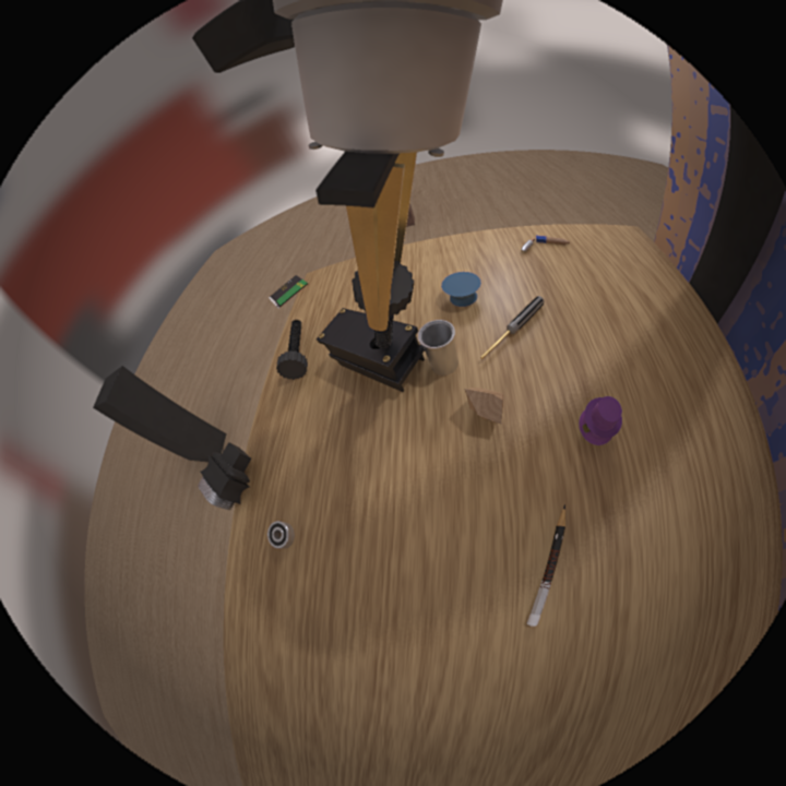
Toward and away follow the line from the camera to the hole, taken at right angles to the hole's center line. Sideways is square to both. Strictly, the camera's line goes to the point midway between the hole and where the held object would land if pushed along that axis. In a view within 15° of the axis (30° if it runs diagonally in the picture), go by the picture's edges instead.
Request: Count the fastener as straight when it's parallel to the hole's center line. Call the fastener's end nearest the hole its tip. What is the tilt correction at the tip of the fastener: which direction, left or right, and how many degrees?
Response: Right, 11°

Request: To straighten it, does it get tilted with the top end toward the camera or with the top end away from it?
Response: Top away

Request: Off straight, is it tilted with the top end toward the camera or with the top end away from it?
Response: Top toward

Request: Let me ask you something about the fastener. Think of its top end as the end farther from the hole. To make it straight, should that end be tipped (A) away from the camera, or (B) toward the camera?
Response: A

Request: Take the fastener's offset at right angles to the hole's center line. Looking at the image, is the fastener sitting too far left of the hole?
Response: No

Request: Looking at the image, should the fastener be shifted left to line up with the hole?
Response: Yes

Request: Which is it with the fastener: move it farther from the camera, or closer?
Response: Move it farther from the camera, 4.9 mm.

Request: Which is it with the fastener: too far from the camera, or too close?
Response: Too close to the camera, 4.9 mm.

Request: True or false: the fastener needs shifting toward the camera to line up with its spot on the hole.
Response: False
